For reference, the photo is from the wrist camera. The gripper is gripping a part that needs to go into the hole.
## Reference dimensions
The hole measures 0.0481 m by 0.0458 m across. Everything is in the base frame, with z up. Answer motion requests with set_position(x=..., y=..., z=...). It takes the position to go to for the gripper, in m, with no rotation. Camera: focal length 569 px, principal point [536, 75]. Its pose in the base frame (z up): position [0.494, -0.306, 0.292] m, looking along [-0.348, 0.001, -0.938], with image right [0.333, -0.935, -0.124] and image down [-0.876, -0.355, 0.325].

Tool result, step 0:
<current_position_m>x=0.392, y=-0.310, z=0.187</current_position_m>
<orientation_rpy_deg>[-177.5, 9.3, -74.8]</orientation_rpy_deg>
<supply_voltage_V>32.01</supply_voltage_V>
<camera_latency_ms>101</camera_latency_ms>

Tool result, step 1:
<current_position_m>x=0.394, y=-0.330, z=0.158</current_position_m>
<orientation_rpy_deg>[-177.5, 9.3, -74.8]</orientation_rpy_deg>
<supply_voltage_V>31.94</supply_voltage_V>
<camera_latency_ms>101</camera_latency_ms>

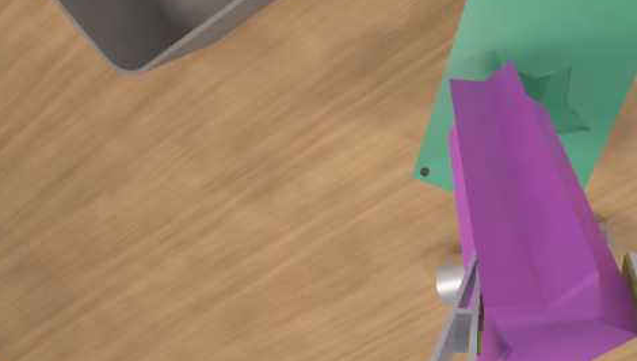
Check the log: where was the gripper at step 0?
x=0.392, y=-0.310, z=0.187
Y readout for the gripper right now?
-0.330
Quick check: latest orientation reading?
[-177.5, 9.3, -74.8]
